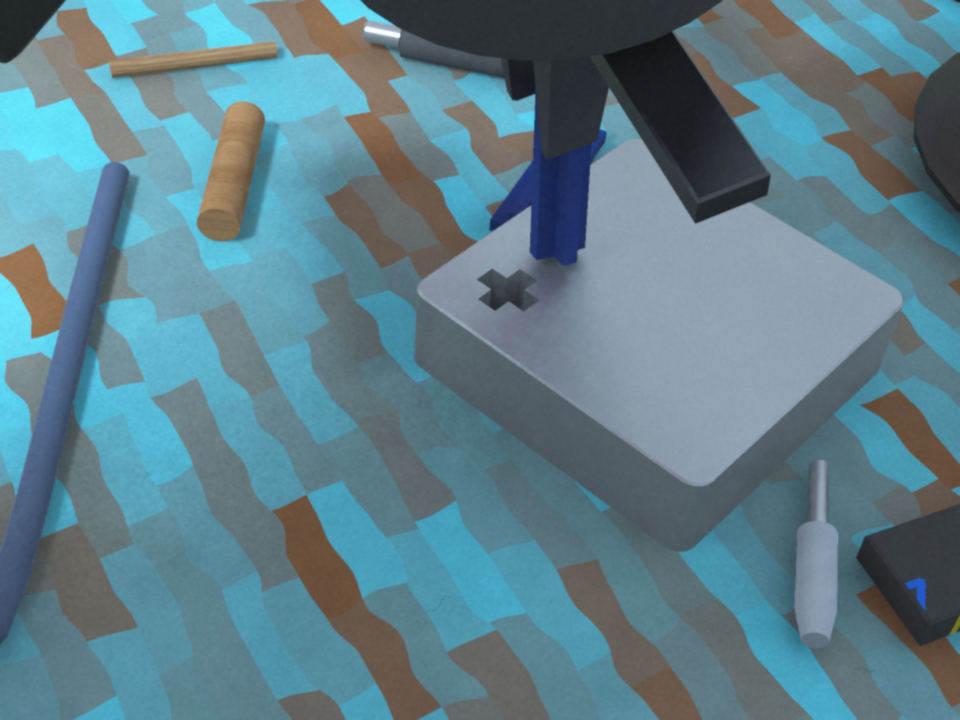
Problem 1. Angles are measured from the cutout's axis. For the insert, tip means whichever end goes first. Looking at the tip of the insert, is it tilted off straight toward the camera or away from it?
Toward

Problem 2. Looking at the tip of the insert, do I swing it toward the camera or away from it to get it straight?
Away

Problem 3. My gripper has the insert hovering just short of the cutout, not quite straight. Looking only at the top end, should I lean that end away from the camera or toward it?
Toward the camera.

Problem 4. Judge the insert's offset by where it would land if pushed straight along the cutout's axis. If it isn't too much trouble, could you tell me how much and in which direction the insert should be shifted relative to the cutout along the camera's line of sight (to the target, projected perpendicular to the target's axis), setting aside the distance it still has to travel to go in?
12 mm toward the camera

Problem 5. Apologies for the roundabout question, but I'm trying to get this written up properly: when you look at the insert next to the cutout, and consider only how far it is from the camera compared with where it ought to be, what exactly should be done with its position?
Move it closer to the camera

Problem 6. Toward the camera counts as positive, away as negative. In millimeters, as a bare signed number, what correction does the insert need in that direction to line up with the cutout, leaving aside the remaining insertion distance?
12

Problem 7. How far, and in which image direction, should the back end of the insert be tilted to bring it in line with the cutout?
4.0° to the right

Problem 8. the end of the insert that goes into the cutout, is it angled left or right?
right

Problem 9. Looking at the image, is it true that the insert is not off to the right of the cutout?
No

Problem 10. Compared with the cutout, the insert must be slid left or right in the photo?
Left

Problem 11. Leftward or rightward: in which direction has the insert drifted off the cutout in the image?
Rightward

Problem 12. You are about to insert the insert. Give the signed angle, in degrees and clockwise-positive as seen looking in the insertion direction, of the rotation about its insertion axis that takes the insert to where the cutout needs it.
-22.9°

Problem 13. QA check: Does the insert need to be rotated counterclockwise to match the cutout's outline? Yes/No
Yes

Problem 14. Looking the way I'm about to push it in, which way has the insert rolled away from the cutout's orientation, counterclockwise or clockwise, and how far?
Clockwise, 22.9°.
